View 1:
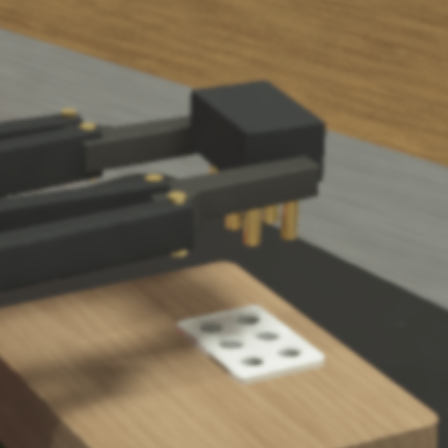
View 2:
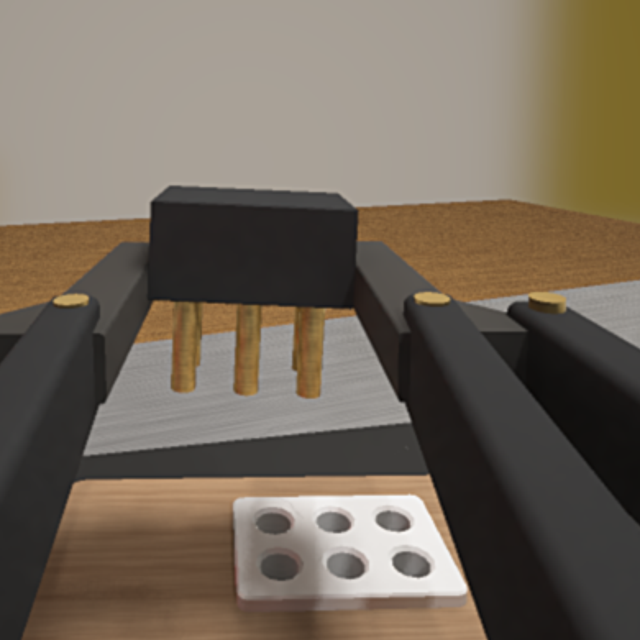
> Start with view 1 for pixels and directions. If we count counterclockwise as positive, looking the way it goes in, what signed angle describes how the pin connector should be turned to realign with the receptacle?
3.1°
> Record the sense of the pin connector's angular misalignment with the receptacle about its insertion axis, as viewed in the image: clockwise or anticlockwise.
clockwise
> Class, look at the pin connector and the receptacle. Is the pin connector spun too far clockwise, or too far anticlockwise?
clockwise
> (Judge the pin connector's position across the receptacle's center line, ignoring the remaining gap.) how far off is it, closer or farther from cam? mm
farther, 20.6 mm
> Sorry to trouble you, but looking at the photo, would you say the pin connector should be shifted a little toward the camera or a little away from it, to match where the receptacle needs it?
toward
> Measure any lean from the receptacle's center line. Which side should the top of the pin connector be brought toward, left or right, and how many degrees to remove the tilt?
Left, 1.6°
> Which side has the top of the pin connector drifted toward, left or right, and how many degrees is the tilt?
Right, 1.6°
